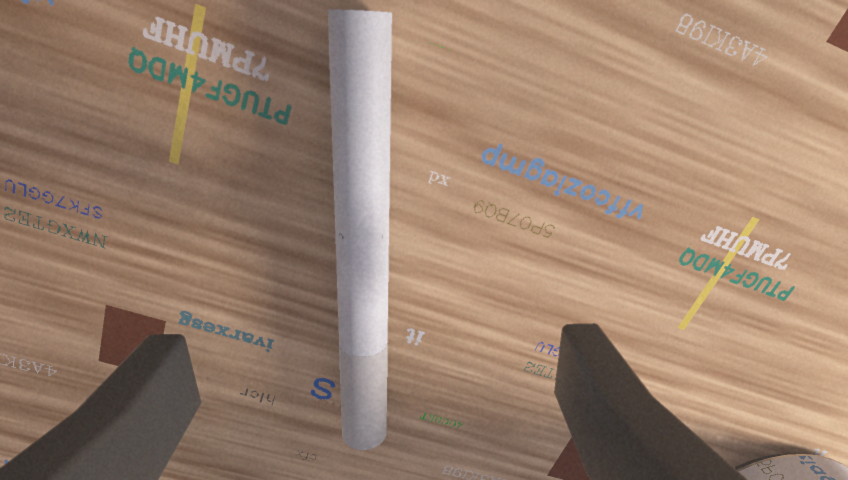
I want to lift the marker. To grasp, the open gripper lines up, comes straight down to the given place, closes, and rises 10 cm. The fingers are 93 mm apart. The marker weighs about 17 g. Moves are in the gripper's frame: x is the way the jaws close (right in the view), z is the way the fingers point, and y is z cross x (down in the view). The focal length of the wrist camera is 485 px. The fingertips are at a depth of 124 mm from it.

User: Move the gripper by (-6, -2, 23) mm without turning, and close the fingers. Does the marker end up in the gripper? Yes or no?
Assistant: No
